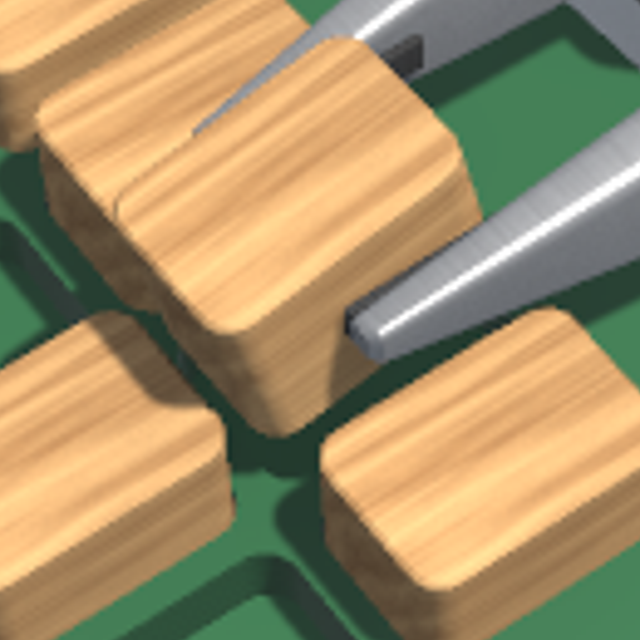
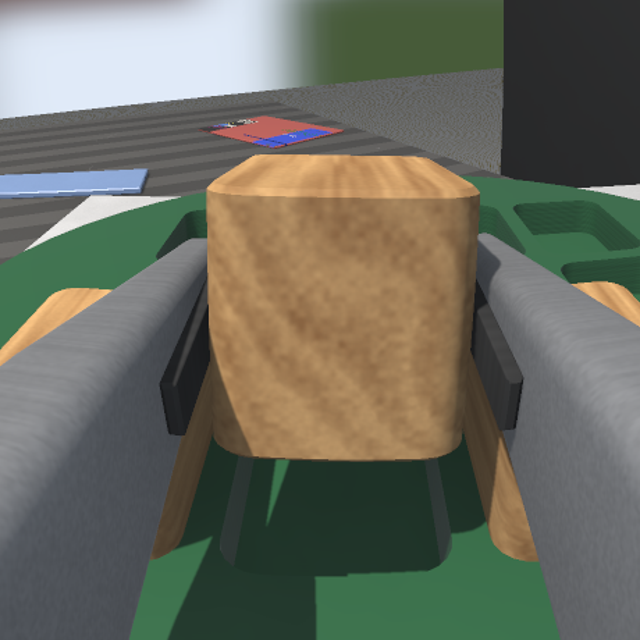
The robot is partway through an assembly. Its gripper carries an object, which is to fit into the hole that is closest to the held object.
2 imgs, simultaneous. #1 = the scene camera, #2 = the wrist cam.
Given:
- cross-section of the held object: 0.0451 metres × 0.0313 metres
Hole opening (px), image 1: [346, 344]
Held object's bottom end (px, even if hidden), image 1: [331, 292]
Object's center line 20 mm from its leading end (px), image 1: [303, 226]
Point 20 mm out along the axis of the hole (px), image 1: [341, 271]
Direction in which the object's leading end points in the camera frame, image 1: [0.18, 0.46, 0.87]
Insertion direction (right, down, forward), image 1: [0.02, 0.53, 0.85]
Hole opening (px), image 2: [337, 466]
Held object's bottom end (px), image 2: [337, 384]
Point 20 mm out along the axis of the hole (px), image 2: [335, 368]
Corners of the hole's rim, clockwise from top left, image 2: [254, 384], [423, 383], [457, 571], [212, 570]
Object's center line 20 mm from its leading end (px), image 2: [340, 260]
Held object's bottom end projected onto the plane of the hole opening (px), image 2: [338, 458]
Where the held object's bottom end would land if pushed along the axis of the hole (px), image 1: [336, 349]
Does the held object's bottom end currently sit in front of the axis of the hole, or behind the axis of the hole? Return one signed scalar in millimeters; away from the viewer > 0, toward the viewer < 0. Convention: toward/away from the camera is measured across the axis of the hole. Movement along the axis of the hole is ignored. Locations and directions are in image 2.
2
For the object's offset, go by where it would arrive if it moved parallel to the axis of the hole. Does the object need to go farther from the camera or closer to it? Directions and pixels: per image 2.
Closer to the camera, by 2 mm.
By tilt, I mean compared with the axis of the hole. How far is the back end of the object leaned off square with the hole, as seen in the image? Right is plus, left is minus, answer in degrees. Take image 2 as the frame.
2.2°
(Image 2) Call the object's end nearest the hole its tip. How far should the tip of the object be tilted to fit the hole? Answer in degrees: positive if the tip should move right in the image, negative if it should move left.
+2.2°
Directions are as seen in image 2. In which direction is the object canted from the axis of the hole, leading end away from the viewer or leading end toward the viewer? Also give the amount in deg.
9.8° toward
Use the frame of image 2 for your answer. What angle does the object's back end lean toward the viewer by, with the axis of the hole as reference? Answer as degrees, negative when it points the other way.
-9.8
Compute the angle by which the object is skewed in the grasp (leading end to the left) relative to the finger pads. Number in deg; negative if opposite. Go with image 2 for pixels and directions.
2.1
